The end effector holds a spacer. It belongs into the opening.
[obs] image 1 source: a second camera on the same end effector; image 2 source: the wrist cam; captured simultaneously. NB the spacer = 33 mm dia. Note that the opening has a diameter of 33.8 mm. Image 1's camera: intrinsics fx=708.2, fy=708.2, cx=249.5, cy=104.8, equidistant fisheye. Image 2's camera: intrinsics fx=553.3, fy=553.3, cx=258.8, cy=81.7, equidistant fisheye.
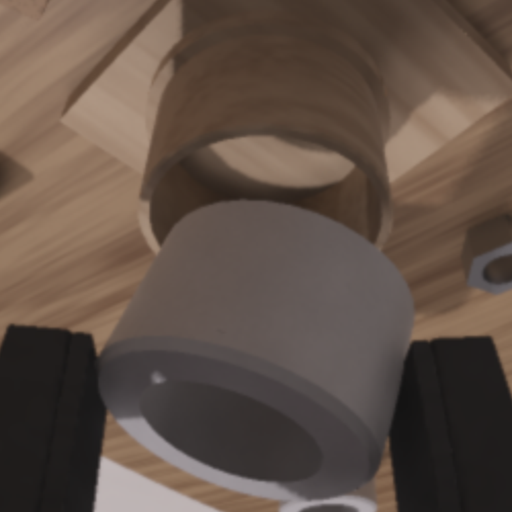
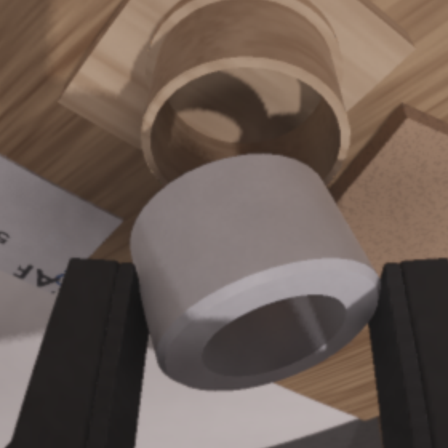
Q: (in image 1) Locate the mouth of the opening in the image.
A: (265, 224)
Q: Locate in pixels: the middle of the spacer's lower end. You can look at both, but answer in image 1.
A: (284, 298)
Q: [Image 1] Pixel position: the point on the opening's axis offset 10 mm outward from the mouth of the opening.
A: (264, 279)
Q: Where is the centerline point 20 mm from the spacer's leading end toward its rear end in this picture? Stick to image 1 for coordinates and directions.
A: (230, 432)
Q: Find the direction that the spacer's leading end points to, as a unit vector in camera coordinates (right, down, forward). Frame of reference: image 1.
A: [0.32, -0.56, 0.76]
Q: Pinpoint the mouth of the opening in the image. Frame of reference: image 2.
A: (245, 147)
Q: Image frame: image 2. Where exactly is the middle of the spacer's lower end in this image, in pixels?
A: (232, 232)
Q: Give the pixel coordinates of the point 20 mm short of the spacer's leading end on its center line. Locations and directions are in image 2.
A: (274, 336)
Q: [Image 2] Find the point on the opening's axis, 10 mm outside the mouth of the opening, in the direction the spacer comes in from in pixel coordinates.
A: (246, 188)
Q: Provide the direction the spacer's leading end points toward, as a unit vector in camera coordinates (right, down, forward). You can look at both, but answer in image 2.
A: [-0.32, -0.55, 0.77]
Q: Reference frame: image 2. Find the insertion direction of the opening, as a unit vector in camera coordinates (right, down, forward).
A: [-0.03, -0.57, 0.82]
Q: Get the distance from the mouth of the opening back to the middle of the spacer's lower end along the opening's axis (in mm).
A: 16.0 mm
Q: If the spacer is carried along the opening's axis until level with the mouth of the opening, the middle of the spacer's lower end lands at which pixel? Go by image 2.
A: (232, 164)
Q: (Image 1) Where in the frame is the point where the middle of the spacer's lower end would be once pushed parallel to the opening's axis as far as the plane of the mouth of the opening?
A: (284, 206)
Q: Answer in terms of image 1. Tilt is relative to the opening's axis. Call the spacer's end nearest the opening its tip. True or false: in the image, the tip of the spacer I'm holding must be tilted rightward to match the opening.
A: False
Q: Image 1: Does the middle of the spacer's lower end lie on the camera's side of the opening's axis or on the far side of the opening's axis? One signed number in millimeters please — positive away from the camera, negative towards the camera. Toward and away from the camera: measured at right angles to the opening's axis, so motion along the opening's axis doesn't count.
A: -3.8
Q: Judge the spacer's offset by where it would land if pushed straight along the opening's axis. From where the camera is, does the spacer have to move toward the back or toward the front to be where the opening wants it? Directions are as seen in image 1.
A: back
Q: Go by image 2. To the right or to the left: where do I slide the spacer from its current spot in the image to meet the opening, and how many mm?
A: To the right, 2.3 mm
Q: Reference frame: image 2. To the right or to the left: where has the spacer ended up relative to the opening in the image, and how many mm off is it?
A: To the left, 2.3 mm
